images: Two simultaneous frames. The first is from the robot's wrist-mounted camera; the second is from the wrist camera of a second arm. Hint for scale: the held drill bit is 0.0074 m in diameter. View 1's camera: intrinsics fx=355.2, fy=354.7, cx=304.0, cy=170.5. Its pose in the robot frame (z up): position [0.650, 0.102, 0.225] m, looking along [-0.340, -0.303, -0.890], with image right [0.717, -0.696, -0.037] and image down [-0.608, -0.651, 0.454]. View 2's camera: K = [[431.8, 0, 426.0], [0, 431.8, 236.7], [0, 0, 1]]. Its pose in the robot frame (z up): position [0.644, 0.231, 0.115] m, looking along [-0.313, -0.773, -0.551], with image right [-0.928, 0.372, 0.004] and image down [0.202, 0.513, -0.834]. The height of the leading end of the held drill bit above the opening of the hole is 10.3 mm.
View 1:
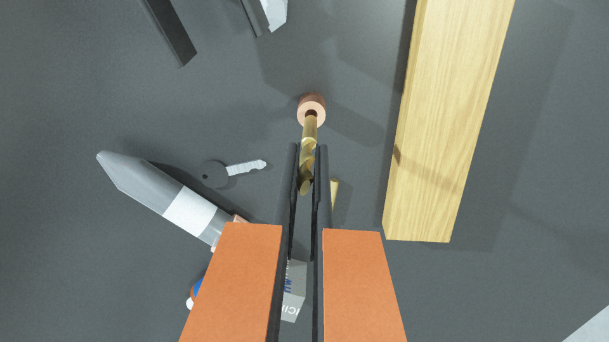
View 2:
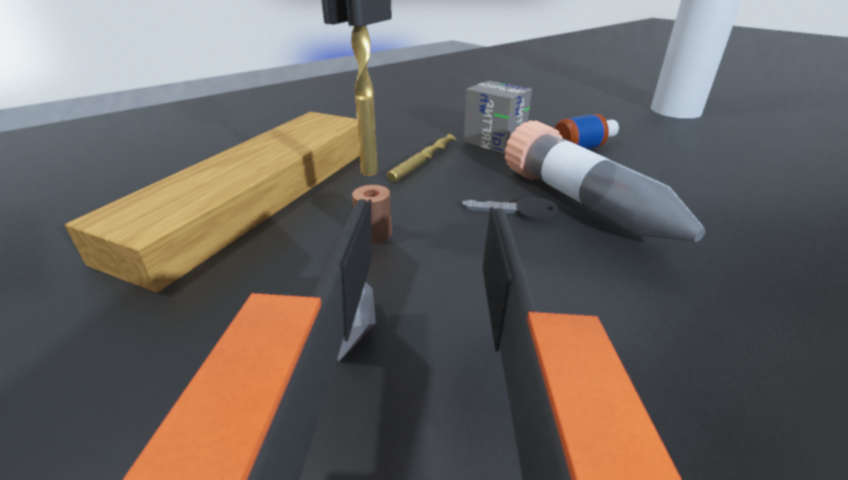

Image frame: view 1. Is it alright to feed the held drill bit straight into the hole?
Yes. It's lined up and straight, so slide it straight in.
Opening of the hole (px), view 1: [311, 115]
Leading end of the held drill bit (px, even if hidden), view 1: [310, 120]
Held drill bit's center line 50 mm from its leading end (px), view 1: [307, 158]
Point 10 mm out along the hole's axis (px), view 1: [310, 120]
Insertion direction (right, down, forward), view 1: [0.04, -0.45, 0.89]
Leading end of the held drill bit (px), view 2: [369, 173]
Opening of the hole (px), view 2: [371, 193]
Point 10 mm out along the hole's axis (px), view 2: [369, 173]
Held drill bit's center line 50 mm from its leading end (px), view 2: [361, 53]
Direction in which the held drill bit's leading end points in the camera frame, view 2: [-0.01, 0.83, 0.55]
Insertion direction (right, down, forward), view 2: [0.00, 0.83, 0.55]
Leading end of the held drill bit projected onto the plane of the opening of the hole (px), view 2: [371, 193]
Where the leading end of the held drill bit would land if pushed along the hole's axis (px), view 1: [311, 115]
